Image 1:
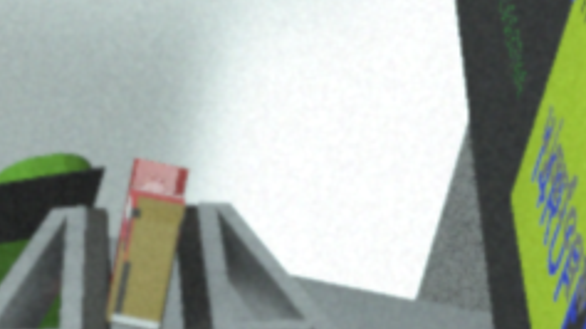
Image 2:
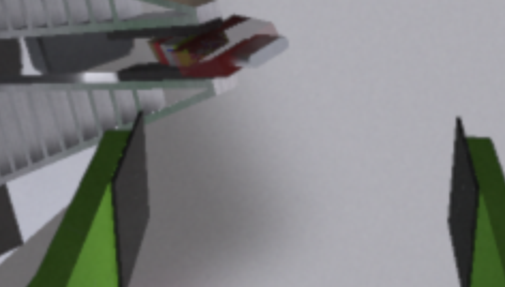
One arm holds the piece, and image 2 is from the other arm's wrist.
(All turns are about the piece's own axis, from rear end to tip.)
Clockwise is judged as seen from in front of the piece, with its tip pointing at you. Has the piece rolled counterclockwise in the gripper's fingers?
yes
